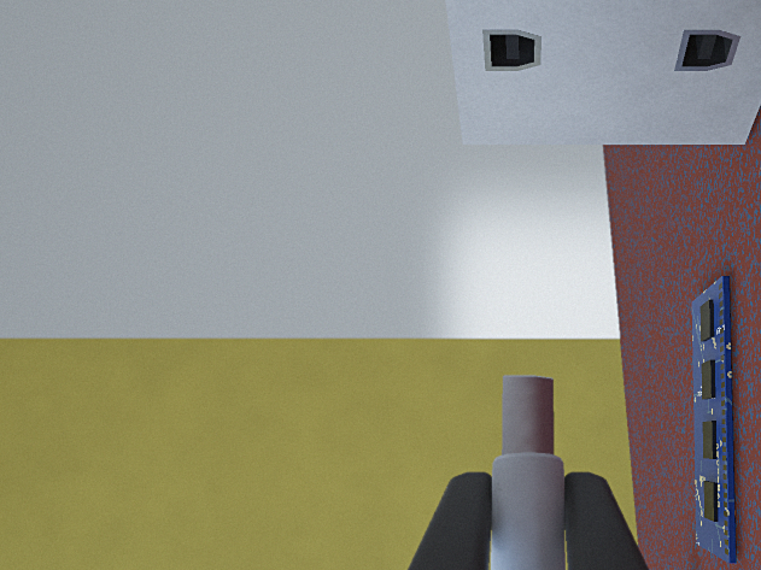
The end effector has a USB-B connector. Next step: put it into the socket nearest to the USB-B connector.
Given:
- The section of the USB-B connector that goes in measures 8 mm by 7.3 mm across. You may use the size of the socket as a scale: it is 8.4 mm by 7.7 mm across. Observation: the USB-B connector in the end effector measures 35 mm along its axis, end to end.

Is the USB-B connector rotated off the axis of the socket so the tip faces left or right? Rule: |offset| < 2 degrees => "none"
none

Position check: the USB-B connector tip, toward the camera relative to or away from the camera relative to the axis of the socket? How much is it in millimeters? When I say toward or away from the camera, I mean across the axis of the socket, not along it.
Toward, 2 mm

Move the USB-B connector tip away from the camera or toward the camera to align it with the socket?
Away
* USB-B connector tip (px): (528, 383)
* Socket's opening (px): (512, 50)
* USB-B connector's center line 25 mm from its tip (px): (528, 555)
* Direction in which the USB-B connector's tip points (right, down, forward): [0.00, -0.93, 0.36]
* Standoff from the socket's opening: 62 mm
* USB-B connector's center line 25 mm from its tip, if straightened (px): (528, 555)
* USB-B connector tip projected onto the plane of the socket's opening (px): (528, 43)
